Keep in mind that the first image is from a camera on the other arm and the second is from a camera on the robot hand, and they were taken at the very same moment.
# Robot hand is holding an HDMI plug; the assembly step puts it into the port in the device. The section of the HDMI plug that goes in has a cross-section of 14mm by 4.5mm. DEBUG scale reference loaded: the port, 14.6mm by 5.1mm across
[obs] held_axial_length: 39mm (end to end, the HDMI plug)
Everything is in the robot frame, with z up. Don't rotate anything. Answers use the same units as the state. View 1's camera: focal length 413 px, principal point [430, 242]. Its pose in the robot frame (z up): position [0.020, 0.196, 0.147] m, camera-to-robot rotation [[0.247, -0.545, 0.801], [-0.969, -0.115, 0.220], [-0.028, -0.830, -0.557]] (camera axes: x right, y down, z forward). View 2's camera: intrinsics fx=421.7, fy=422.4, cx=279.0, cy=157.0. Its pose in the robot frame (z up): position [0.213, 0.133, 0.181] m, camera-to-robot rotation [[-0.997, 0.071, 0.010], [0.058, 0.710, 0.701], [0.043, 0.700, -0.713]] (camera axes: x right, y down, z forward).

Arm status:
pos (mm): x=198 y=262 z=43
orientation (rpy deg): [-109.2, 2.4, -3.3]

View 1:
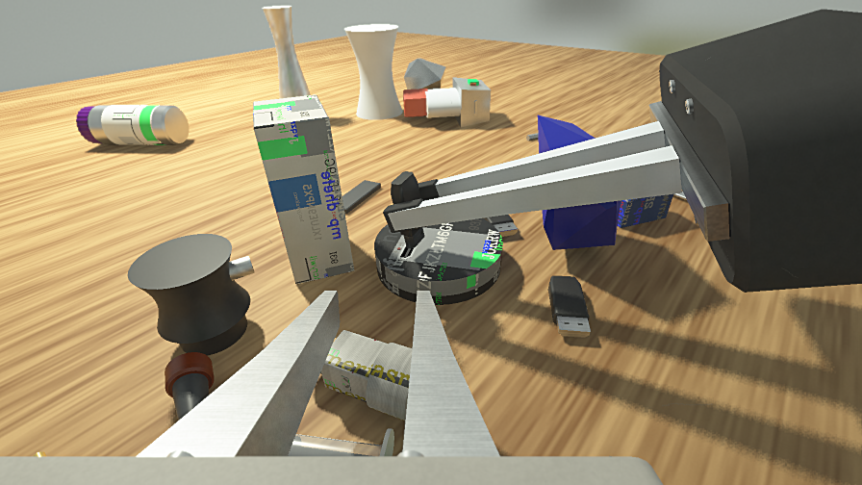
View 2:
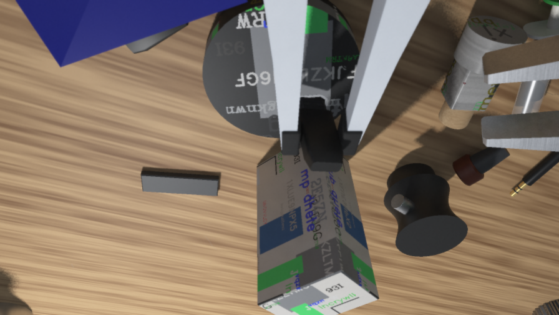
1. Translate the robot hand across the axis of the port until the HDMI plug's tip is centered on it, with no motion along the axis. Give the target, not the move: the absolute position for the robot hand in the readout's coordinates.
x=197 y=267 z=43
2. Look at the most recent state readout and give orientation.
[-109.2, 2.4, -3.3]
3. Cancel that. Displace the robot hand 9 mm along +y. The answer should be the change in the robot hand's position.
x=0 y=9 z=0
